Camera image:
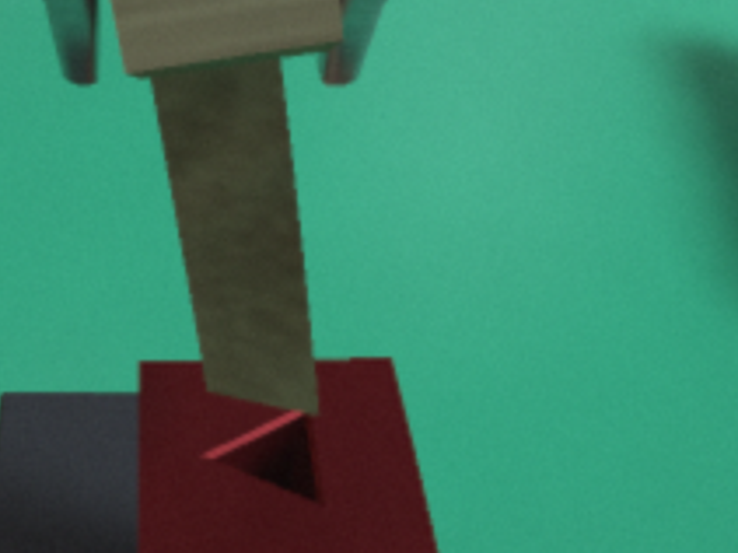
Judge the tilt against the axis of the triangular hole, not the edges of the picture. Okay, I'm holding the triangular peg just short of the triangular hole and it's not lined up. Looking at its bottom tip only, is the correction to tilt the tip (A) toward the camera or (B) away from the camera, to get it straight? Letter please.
B
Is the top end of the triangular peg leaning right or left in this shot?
Left.
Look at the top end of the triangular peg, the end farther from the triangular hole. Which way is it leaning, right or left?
Left
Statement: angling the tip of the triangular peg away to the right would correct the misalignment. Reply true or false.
false
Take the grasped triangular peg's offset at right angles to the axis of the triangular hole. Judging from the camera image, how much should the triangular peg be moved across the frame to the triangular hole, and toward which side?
1 mm toward the right
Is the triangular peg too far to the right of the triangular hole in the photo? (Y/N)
N
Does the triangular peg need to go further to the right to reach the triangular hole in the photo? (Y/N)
Y
